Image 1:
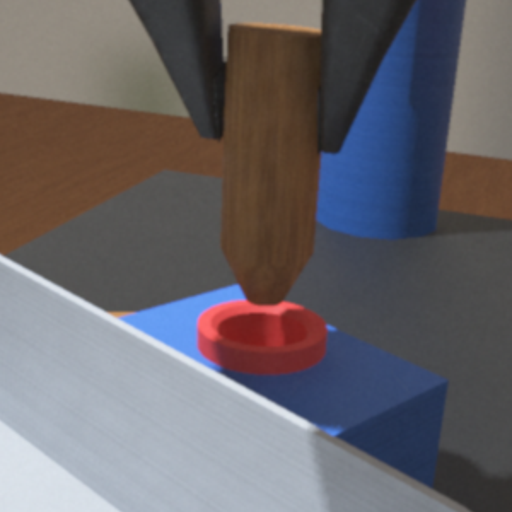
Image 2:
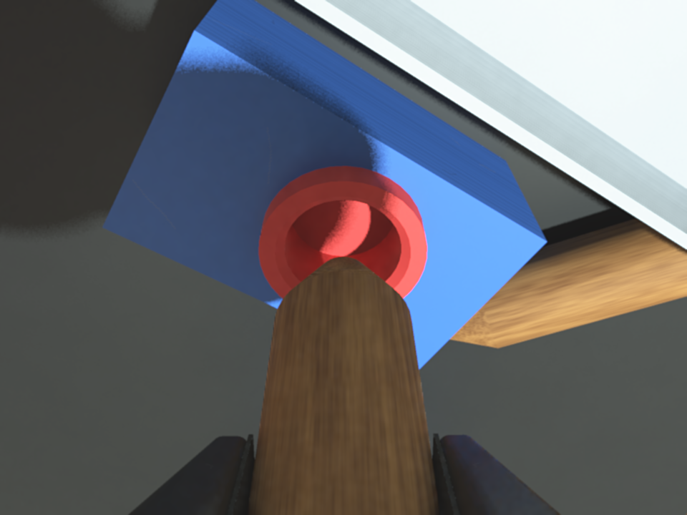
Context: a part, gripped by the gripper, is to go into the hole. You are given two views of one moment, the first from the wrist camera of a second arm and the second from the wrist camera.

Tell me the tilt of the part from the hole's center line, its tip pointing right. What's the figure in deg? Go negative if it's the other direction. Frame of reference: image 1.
0.0
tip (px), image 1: (264, 299)
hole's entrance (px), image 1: (263, 324)
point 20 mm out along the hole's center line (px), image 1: (266, 262)
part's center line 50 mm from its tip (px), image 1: (273, 132)
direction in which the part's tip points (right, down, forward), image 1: [-0.08, 0.91, 0.40]
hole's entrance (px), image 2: (342, 255)
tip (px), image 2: (343, 277)
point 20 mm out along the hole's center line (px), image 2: (343, 312)
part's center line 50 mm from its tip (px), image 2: (343, 475)
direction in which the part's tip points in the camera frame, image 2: [0.00, -0.58, 0.82]
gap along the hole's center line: 0.8 cm
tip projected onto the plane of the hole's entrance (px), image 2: (343, 256)
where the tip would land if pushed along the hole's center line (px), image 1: (262, 324)
